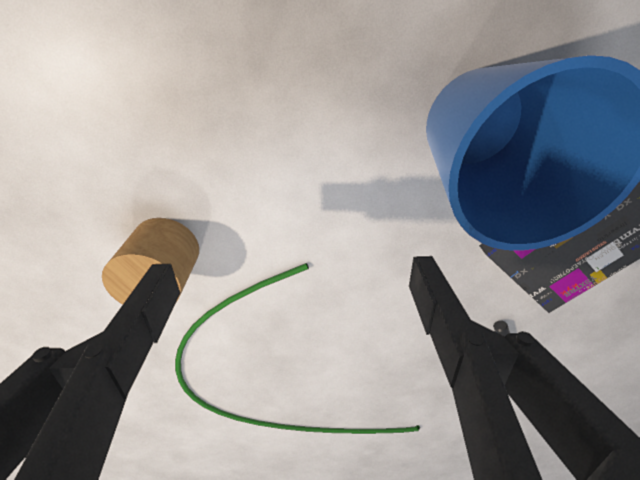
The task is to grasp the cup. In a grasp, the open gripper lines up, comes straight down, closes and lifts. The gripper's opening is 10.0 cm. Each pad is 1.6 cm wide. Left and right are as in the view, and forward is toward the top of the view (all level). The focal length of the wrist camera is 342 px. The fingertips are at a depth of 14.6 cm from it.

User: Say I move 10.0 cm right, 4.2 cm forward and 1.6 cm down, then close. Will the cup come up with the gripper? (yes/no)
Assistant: yes

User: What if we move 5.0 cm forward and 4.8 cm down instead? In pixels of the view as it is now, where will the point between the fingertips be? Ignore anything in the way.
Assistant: (293, 126)

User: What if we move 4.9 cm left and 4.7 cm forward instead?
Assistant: (147, 170)

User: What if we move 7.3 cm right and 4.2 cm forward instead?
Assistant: (488, 182)

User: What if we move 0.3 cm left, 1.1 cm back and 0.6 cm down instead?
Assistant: (288, 285)

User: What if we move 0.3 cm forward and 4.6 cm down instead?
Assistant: (297, 216)

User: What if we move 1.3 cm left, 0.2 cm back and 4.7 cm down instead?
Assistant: (274, 222)

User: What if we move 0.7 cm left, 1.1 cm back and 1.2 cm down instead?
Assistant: (282, 277)
